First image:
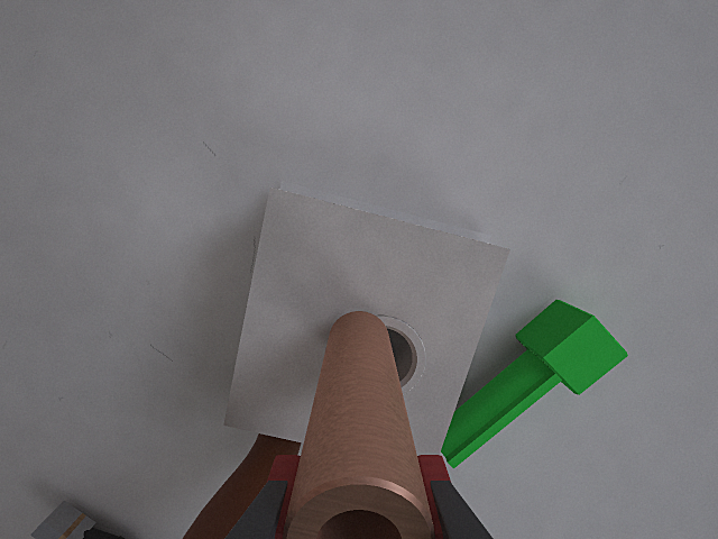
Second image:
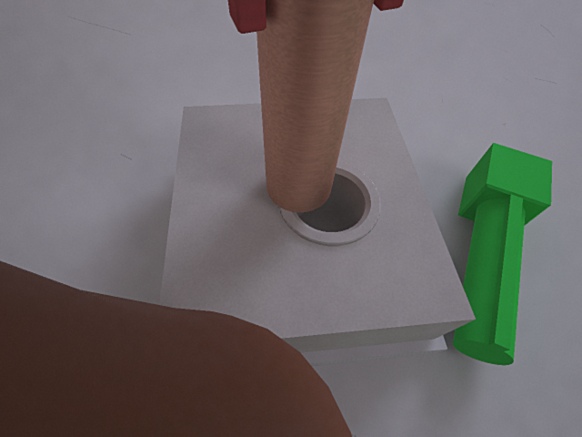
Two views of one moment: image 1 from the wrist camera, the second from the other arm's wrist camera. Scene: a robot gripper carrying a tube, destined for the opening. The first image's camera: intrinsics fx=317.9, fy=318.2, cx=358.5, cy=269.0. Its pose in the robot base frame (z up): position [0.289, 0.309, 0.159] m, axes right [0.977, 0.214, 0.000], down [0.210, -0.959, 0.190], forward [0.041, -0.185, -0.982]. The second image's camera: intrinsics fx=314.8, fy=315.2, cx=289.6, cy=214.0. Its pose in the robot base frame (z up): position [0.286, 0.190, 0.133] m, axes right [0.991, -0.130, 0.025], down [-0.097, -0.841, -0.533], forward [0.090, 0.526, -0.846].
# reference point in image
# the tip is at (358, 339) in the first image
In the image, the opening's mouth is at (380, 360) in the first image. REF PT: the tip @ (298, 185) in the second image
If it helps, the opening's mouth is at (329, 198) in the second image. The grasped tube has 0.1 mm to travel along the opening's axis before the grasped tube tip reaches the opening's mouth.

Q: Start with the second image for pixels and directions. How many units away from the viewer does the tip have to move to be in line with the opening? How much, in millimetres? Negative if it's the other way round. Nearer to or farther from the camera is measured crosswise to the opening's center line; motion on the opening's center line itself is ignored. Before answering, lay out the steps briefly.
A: The second image: tip at (298, 185), opening at (329, 198)
The first image: tip at (358, 339), opening at (380, 360)
Let g be the gap along the axis, d the offset away from the second image's camera, and s the offset to the right in the second image
s ≈ -11.7 mm
In the second image it looks 2.2 mm out along the axis: 0.59 g + 0.8 d + 0.07 s = 2.2
In the first image it looks -8.8 mm out along the axis: 0.46 g - 0.71 d + 0.54 s = -8.8
Solving: g = 0.2 mm, d = 3.6 mm
Answer: -3.6
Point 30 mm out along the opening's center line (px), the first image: (386, 406)
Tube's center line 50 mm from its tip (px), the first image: (358, 424)
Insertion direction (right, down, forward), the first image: [0.00, -0.19, 0.98]
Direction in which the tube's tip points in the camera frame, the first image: [0.00, -0.19, 0.98]
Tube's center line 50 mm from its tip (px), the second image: (309, 54)
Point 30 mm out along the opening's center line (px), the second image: (343, 135)
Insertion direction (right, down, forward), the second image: [-0.02, 0.53, 0.85]
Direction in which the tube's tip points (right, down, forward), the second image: [-0.02, 0.53, 0.85]
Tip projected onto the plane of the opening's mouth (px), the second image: (298, 185)
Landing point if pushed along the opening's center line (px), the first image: (358, 339)
